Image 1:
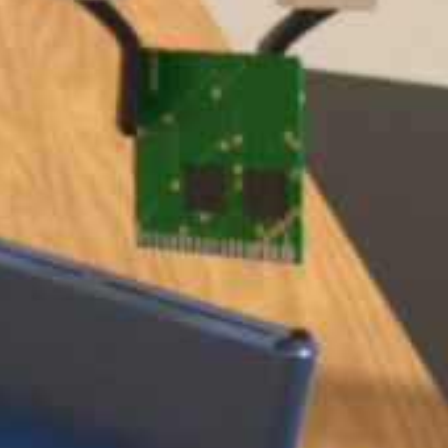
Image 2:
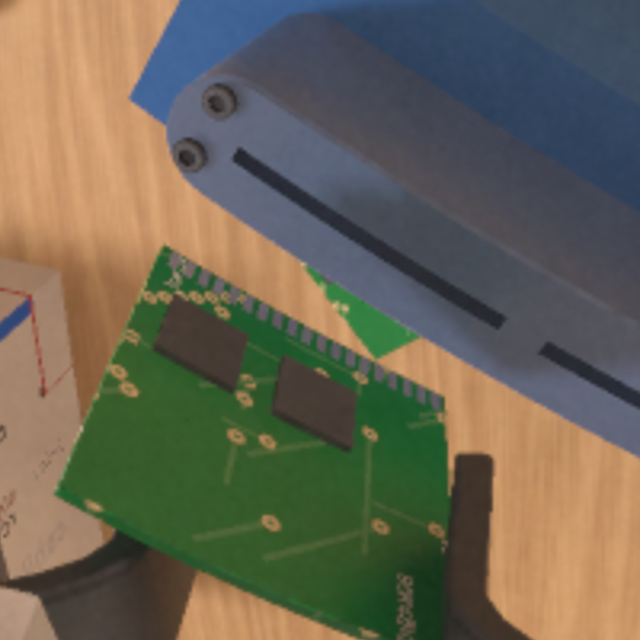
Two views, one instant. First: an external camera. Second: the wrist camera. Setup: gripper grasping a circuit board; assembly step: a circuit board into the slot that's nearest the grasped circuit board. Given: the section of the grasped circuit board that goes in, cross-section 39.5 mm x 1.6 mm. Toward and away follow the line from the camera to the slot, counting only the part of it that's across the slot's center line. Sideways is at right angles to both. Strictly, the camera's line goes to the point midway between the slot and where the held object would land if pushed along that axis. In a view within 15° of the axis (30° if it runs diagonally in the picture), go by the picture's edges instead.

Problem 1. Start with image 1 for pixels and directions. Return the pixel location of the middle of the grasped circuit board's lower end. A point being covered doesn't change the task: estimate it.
[217, 254]
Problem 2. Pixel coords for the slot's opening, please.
[187, 308]
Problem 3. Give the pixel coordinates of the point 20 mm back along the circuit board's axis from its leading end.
[216, 167]
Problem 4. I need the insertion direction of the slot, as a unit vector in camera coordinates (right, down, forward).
[-0.13, 0.92, 0.38]
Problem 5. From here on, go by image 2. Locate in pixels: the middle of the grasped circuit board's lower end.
[303, 329]
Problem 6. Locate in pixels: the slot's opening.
[367, 241]
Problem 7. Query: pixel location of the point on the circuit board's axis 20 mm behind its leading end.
[287, 426]
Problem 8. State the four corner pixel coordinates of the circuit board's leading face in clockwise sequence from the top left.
[164, 243], [444, 395], [437, 404], [158, 253]
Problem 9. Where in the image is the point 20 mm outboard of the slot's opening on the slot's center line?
[323, 315]
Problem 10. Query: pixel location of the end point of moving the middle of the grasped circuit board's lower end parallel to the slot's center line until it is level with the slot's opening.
[327, 291]
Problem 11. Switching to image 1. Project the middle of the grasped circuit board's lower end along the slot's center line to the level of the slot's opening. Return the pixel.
[208, 299]
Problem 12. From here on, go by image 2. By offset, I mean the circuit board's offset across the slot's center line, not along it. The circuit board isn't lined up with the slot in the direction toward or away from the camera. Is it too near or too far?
Too far
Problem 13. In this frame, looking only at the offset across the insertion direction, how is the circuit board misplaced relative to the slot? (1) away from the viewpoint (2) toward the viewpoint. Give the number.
1
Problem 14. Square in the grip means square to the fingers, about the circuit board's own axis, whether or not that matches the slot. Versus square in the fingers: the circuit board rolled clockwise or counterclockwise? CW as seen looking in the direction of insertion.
Clockwise
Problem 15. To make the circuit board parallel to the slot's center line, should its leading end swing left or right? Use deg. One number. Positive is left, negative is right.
-11
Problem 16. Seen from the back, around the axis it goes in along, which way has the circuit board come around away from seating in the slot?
Clockwise
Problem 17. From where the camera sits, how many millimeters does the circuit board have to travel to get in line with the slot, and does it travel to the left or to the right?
1.1 mm, to the right
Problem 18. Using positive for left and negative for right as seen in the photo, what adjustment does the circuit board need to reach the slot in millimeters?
-1.1 mm
